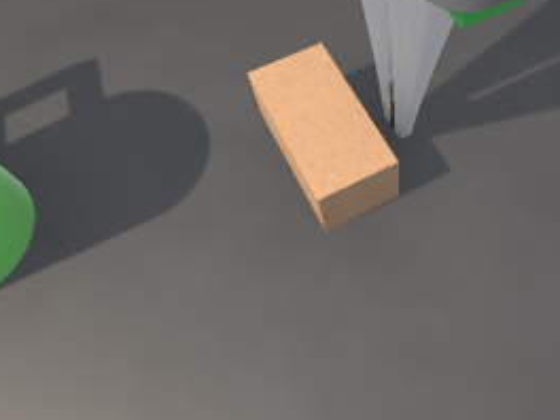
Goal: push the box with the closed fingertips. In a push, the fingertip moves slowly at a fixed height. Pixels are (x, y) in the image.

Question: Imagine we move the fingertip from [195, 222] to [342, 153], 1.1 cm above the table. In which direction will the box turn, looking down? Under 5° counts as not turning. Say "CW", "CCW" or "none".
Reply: CCW
